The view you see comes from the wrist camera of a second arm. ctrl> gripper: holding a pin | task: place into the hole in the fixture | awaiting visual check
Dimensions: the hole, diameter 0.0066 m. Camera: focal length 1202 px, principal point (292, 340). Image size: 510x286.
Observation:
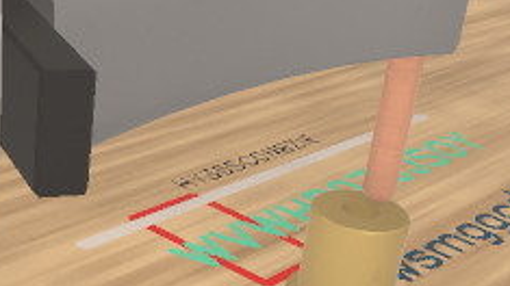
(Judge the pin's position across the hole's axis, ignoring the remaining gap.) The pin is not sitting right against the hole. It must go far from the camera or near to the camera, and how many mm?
Near to the camera, by 5 mm.

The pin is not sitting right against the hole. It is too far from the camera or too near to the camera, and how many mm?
Too far from the camera, by 5 mm.

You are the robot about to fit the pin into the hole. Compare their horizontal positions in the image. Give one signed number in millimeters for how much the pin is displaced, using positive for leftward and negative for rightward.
-2 mm

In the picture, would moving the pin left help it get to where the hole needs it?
Yes
